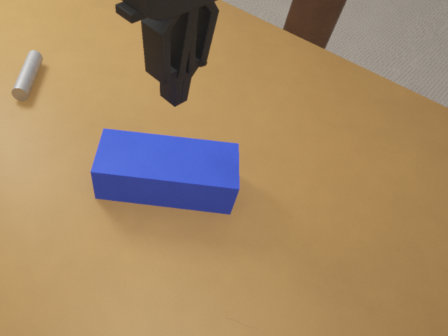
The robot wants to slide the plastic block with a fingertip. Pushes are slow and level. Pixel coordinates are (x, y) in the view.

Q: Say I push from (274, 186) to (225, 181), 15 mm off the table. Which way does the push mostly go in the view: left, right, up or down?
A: left

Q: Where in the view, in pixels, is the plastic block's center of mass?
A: (166, 171)

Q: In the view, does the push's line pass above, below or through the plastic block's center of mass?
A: Through it

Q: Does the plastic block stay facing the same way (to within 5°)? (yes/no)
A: yes
